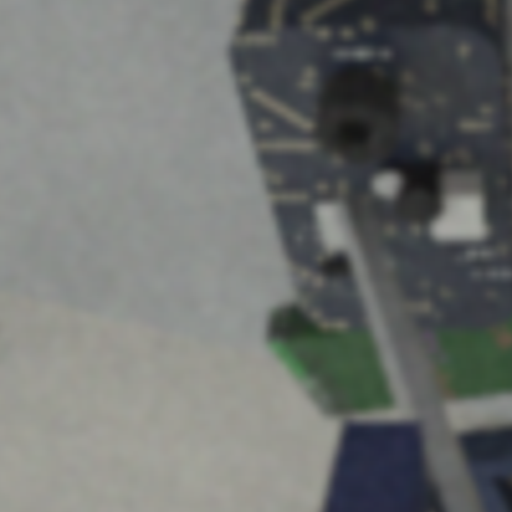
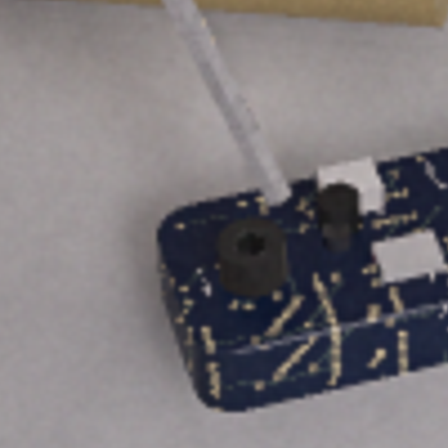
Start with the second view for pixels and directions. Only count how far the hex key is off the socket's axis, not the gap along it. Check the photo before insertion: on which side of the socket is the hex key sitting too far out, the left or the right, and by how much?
The right, 4.6 mm
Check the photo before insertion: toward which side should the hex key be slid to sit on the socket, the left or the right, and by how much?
The left, 4.6 mm
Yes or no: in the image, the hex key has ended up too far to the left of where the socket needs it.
No
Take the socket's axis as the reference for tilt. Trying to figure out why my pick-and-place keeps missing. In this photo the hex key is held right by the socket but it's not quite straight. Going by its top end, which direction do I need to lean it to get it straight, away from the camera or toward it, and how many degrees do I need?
Toward the camera, 14.3°
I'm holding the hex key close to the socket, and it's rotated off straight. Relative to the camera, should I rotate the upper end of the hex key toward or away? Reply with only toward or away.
toward
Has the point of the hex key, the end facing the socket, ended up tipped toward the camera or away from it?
Toward the camera
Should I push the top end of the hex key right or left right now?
Right
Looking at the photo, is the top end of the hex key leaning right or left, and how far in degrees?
Left, 21.1°
